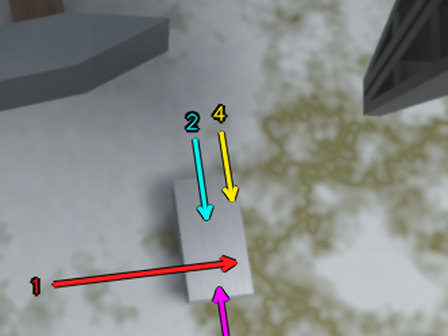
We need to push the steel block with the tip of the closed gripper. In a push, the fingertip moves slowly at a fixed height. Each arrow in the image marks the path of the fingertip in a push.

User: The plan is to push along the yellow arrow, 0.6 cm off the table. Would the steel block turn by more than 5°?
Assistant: Yes
